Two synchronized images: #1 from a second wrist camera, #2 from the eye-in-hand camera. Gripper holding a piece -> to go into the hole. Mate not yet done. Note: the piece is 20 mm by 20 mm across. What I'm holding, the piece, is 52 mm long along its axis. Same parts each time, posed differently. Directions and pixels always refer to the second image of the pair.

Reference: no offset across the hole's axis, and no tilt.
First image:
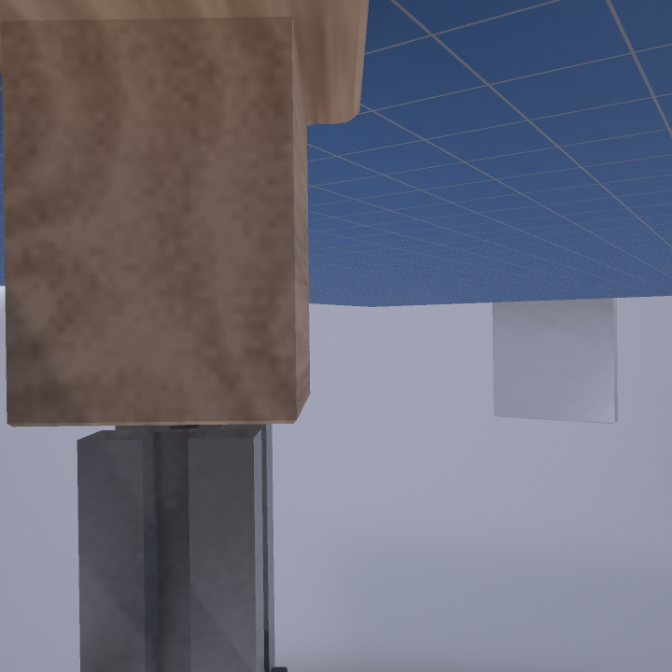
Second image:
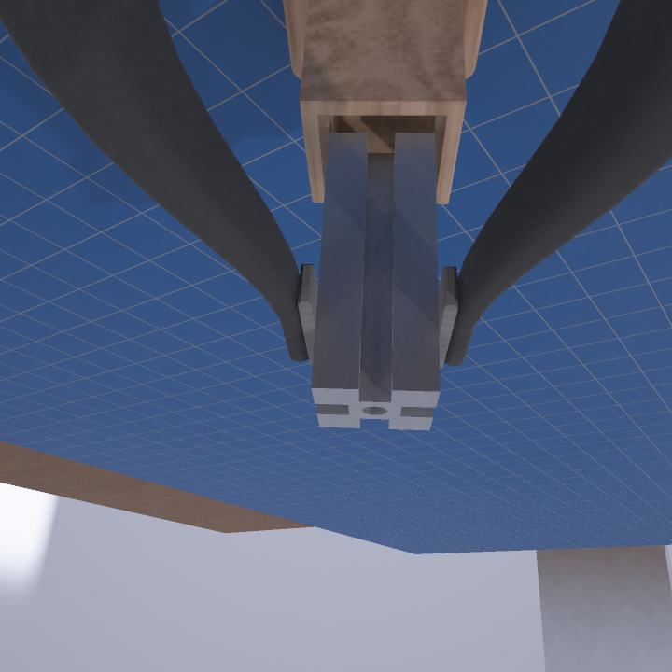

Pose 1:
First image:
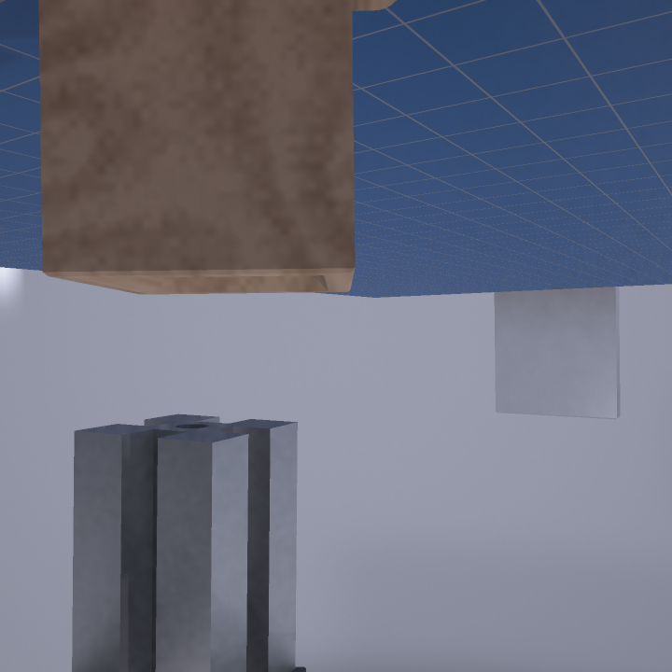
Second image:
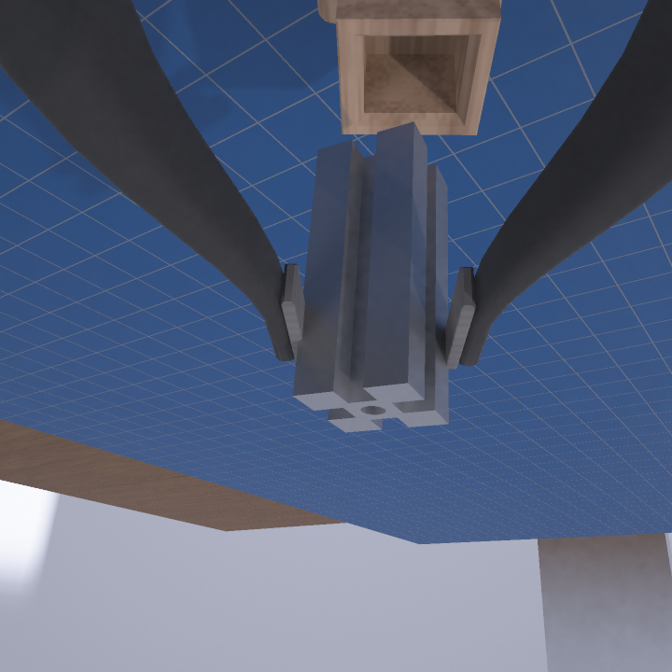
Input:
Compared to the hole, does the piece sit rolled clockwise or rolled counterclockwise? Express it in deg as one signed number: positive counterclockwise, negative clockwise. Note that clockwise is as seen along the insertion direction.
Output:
23.8
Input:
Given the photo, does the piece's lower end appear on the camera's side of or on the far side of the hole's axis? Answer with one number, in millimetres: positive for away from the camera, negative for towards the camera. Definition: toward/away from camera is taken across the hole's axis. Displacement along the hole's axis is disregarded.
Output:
5.0
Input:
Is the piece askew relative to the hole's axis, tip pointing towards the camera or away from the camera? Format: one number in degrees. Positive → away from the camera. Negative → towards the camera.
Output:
0.4
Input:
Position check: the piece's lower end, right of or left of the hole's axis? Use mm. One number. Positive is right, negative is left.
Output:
-5.6
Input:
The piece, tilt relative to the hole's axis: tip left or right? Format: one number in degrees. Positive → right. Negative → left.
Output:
1.2
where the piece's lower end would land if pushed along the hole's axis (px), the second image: (386, 102)

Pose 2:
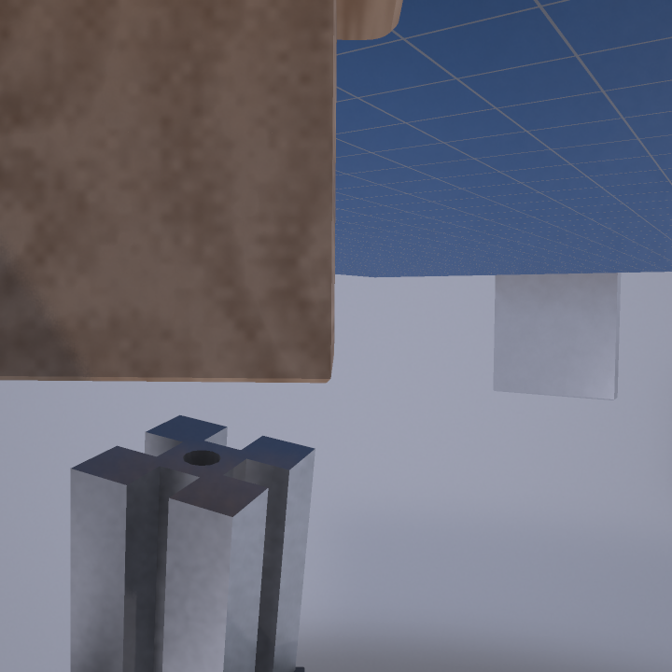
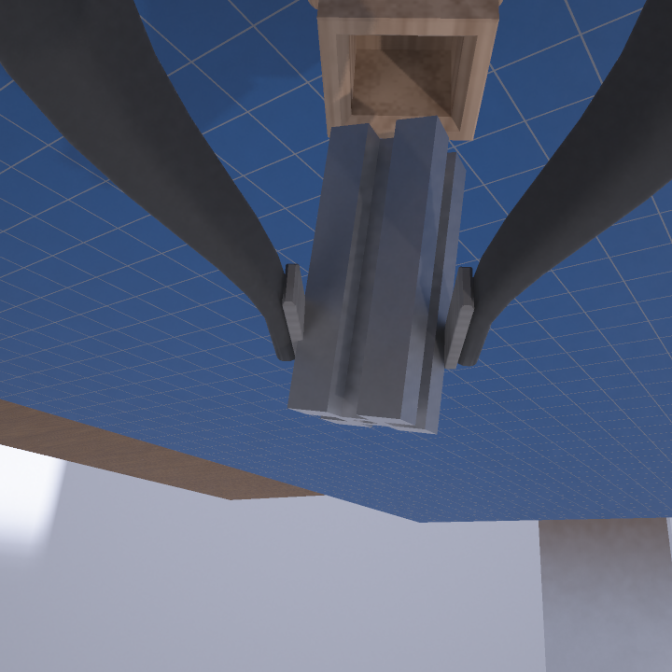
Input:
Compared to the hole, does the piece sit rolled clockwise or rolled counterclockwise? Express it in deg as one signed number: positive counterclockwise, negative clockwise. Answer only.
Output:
21.0
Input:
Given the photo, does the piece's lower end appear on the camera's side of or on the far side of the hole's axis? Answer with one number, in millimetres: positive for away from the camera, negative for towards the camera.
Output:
4.4
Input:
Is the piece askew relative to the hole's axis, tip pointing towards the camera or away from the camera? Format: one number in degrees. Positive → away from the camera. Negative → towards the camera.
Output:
-10.4
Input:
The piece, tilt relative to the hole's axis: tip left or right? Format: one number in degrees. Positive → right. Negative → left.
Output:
5.1
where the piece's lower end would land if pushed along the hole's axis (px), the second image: (402, 103)

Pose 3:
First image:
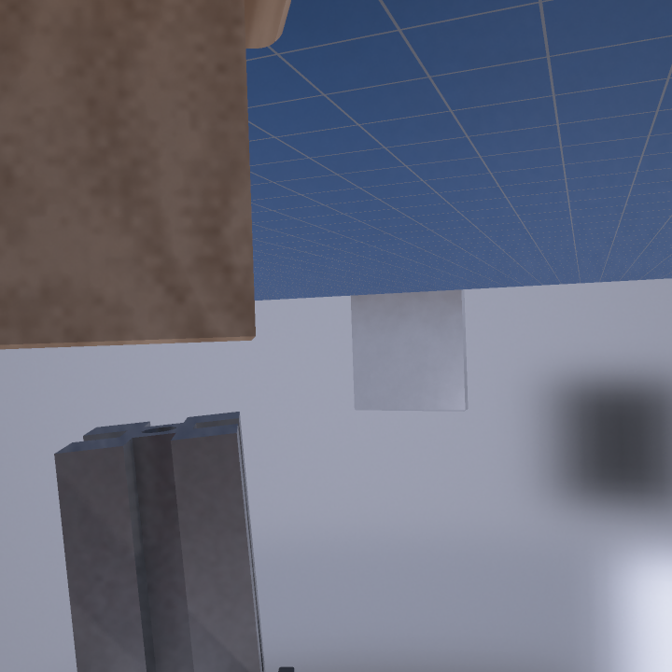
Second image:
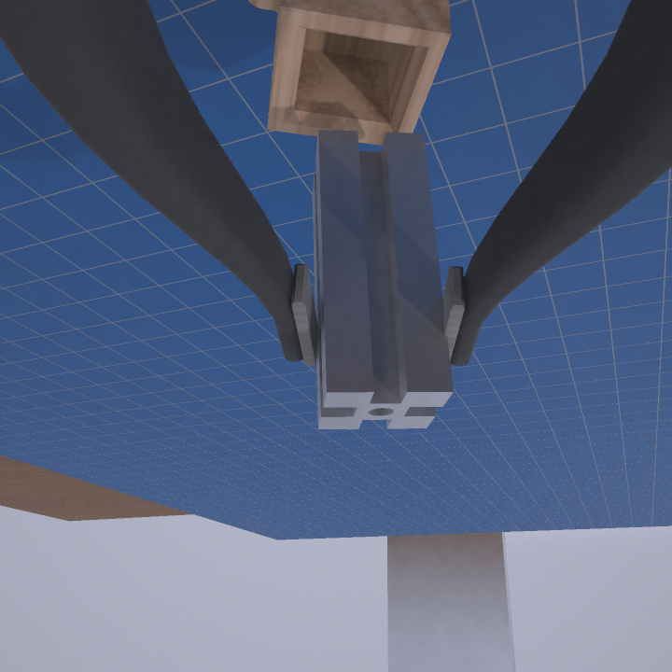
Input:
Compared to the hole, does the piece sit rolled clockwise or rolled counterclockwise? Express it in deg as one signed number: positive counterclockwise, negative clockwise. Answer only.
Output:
4.5
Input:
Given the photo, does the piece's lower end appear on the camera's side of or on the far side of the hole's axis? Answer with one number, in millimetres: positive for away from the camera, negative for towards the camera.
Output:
9.7
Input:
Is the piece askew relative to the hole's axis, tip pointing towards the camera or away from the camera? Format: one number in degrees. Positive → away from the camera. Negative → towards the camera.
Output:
-0.8
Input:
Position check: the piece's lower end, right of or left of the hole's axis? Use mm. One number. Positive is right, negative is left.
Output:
3.0
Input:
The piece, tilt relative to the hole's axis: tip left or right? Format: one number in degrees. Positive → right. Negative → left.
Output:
-3.5
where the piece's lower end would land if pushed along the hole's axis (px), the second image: (365, 123)

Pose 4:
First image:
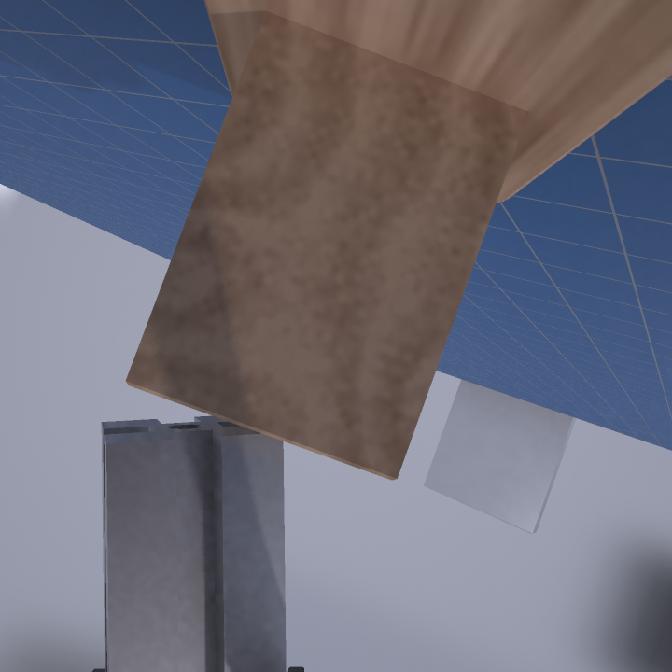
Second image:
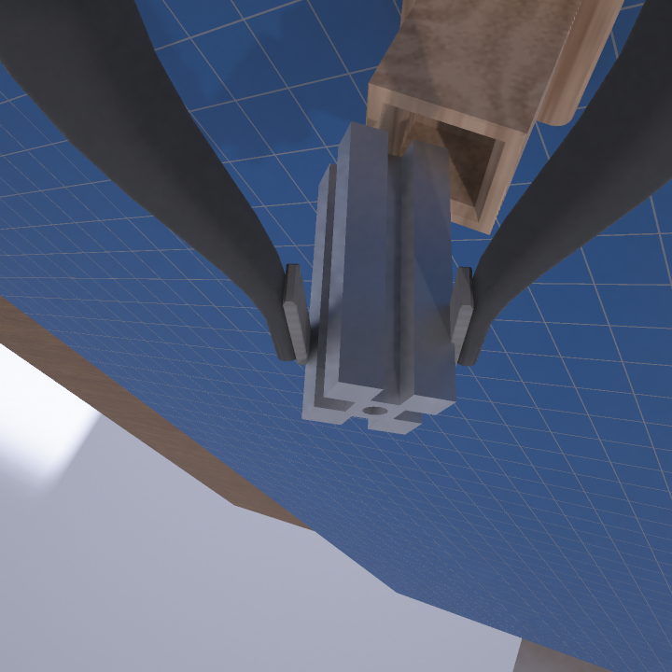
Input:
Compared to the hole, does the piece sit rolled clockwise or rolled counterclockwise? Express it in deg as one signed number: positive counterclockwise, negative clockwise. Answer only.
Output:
-18.6
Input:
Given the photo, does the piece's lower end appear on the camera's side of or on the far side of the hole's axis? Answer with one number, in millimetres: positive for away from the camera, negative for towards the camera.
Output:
2.2
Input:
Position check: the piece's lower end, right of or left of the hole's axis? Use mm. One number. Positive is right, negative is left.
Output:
-9.4
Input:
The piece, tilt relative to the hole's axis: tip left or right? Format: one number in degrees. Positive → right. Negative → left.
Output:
-20.7
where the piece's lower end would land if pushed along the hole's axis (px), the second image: (388, 152)

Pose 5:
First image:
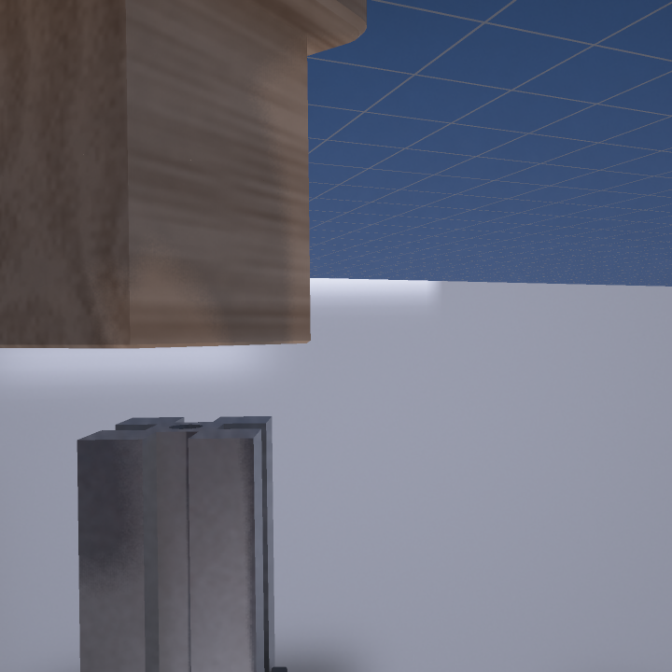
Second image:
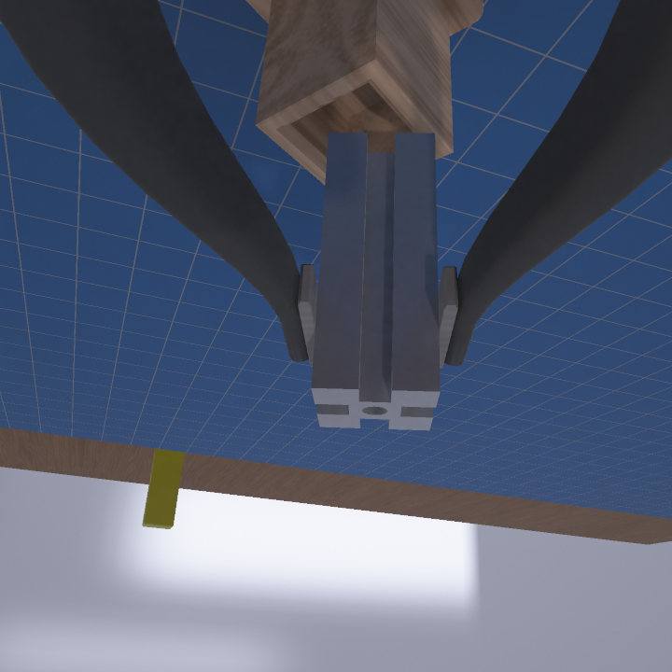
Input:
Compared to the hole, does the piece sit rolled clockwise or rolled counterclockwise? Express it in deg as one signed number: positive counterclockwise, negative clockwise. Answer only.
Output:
-34.4
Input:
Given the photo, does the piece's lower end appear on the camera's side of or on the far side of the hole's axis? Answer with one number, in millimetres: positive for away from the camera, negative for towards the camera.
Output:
-3.9
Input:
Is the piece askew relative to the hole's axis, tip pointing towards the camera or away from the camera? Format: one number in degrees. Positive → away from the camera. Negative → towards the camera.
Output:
0.0
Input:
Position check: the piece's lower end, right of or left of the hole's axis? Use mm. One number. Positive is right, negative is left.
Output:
5.3
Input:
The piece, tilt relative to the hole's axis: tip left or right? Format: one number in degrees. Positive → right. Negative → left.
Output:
0.0
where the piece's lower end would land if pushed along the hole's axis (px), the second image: (381, 128)
